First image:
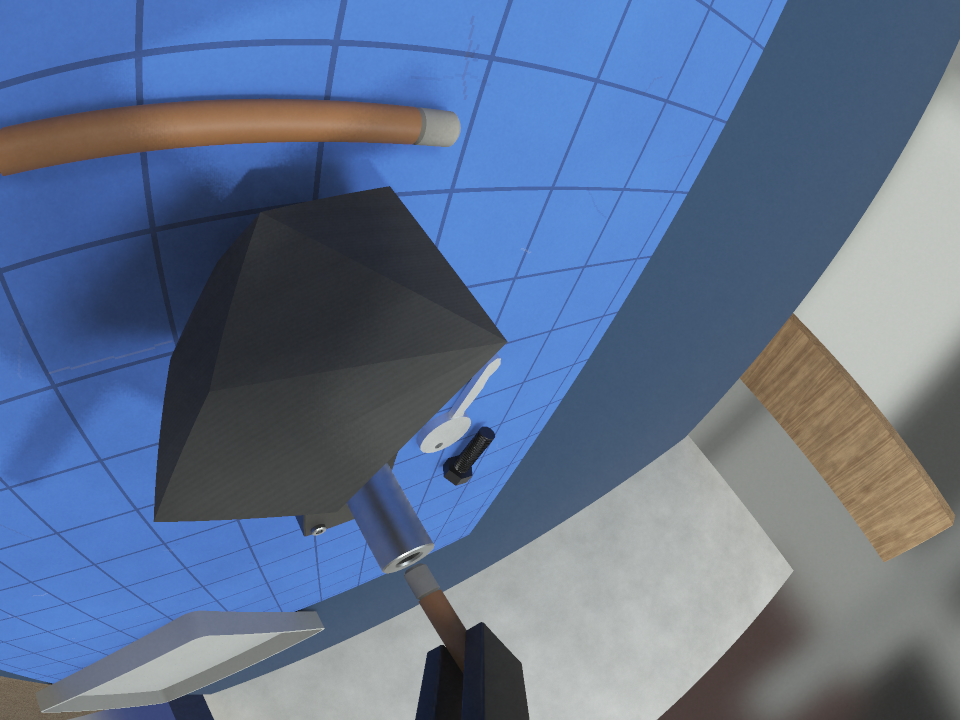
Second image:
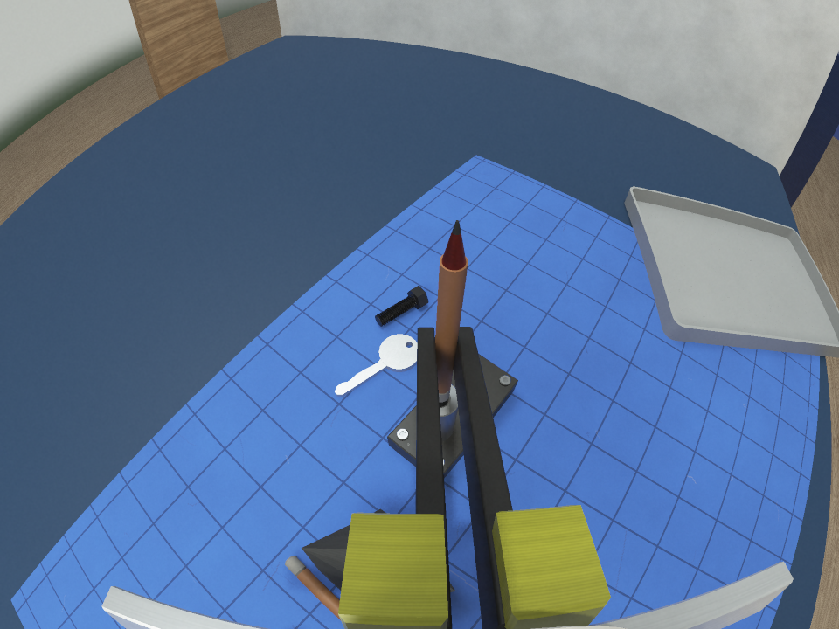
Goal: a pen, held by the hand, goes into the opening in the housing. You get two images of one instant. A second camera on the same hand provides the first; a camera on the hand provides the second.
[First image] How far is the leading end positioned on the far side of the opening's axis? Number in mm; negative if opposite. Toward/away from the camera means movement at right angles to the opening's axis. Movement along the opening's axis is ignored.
+0.1
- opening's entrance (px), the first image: [409, 559]
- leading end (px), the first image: [413, 567]
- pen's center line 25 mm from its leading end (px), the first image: [459, 643]
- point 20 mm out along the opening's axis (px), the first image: [445, 620]
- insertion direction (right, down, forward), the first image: [-0.52, -0.71, 0.47]
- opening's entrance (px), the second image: [440, 397]
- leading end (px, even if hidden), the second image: [440, 395]
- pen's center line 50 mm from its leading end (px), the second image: [447, 327]
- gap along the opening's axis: 2.6 mm
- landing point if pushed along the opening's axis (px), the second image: [440, 397]
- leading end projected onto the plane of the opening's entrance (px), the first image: [408, 560]

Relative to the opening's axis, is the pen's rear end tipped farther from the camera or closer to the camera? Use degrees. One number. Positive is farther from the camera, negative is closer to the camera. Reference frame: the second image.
0
